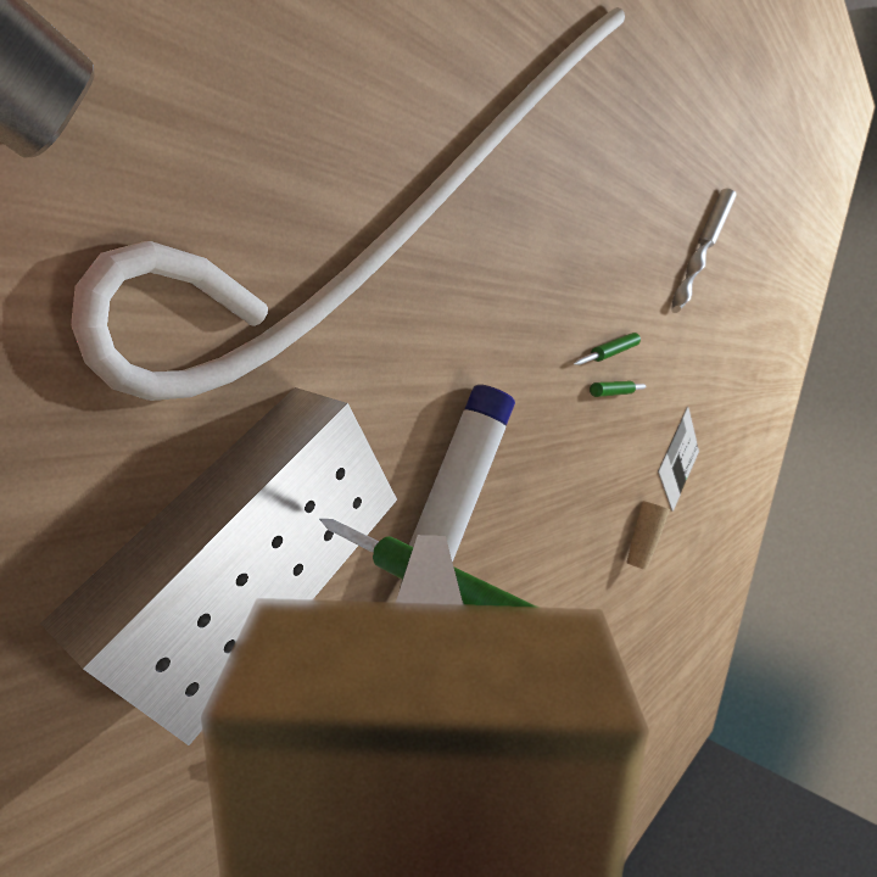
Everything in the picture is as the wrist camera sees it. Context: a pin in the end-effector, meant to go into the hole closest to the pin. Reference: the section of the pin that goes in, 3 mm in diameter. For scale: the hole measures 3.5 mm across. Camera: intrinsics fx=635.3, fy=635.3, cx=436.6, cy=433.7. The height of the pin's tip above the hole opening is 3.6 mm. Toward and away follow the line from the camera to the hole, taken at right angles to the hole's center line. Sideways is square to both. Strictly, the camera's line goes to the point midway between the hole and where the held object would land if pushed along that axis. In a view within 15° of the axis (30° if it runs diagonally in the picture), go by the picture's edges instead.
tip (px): [319, 518]
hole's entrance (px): [309, 506]
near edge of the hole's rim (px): [305, 504]
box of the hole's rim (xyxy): [304, 500, 315, 513]
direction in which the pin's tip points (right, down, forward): [-0.74, -0.23, 0.63]
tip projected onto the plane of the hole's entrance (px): [310, 514]

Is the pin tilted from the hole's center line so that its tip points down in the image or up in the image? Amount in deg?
1° up

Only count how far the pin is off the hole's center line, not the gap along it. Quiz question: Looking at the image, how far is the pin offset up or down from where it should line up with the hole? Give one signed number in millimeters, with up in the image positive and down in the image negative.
-2 mm

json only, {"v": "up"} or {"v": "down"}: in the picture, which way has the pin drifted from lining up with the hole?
{"v": "down"}

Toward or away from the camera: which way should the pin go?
Toward the camera

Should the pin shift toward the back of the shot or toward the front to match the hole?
Toward the front

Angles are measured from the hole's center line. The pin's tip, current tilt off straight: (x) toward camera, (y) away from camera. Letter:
y

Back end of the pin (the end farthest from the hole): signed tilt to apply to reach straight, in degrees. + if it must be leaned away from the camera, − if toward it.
2°
